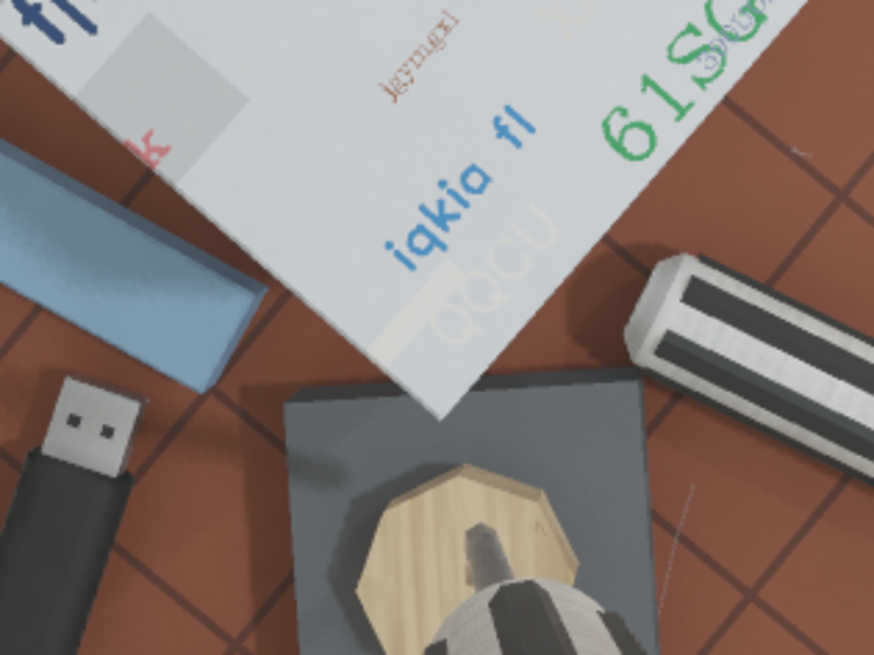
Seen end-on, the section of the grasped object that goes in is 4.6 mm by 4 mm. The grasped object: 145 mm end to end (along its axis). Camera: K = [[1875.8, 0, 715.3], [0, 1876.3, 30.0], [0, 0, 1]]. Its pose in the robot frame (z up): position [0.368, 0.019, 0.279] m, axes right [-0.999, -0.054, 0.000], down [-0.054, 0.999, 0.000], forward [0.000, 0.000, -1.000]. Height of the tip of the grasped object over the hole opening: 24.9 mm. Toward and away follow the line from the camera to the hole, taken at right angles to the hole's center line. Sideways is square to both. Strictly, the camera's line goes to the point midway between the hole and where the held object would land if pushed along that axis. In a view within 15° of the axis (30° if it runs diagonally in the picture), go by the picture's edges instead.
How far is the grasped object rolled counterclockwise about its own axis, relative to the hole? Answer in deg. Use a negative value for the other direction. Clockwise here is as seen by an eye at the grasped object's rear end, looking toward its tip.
-3.7
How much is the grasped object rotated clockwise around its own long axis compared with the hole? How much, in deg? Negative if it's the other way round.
3.7
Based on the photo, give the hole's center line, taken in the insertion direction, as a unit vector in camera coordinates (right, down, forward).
[0.00, 0.00, 1.00]
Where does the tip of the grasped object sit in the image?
[480, 539]
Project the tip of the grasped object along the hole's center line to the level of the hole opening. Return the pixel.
[502, 492]
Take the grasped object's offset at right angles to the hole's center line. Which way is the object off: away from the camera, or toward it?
toward
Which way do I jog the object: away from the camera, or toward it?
away
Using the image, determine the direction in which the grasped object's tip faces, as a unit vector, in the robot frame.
[0.16, 0.13, -0.98]
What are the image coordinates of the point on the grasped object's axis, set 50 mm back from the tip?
[502, 609]
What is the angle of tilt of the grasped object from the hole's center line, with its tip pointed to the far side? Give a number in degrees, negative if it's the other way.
10.4
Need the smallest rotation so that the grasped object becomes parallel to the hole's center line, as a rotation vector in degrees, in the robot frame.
[-8, 9, 0]
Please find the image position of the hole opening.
[480, 574]
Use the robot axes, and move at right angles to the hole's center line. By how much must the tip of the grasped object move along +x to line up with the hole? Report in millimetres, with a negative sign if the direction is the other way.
2.5
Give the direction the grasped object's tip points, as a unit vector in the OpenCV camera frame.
[-0.17, 0.12, 0.98]
